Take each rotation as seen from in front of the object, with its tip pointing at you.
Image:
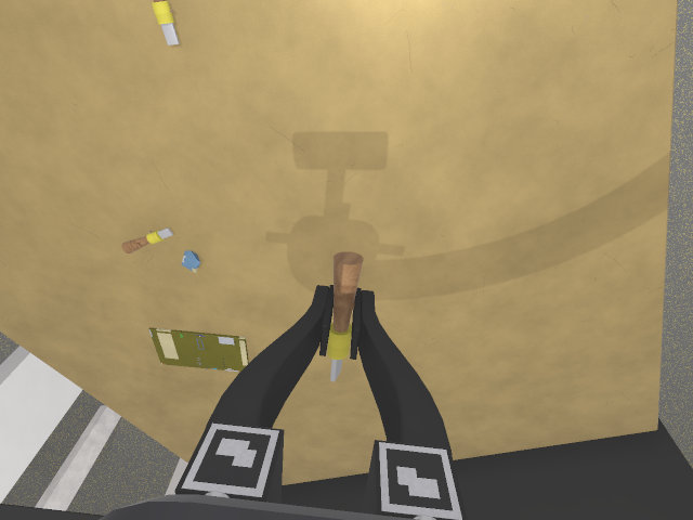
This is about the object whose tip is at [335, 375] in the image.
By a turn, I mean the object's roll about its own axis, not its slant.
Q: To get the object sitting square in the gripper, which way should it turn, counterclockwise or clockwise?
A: Clockwise

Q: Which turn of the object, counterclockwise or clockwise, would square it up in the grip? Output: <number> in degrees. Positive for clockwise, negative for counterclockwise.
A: 17

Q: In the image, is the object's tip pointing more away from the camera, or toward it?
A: Away
